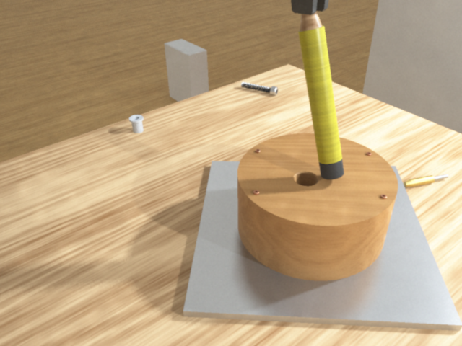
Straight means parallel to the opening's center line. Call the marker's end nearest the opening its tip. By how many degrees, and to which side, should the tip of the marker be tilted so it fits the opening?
15° to the left
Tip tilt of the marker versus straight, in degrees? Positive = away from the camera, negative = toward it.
-11°
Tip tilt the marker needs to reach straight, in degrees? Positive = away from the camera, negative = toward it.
+11°
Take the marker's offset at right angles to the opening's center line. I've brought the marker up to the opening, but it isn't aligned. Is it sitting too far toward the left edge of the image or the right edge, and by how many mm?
The right edge, 19.8 mm
